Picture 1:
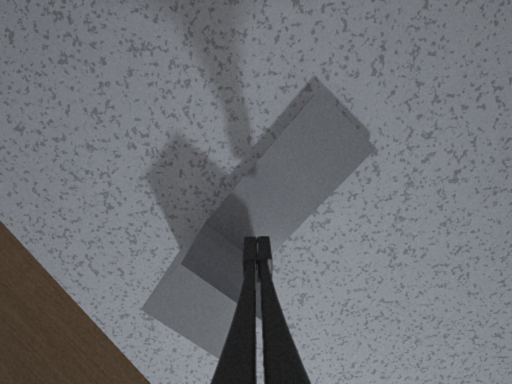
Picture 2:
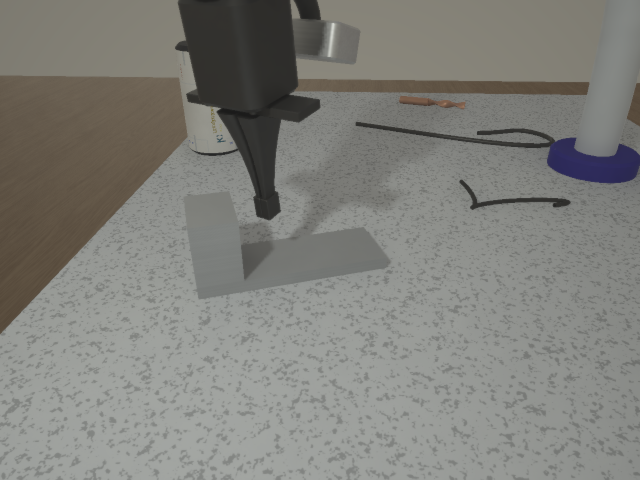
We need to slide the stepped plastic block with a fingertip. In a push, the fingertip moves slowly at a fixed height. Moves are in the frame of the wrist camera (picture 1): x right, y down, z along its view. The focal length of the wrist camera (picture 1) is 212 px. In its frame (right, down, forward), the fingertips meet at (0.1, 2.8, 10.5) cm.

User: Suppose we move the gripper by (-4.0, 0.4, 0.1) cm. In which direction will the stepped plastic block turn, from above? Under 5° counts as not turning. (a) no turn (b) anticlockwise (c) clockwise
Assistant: b

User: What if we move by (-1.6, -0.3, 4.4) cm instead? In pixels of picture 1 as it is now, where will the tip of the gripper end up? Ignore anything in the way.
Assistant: (233, 227)

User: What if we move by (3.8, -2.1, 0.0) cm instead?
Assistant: (333, 204)

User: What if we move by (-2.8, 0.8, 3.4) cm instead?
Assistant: (214, 246)
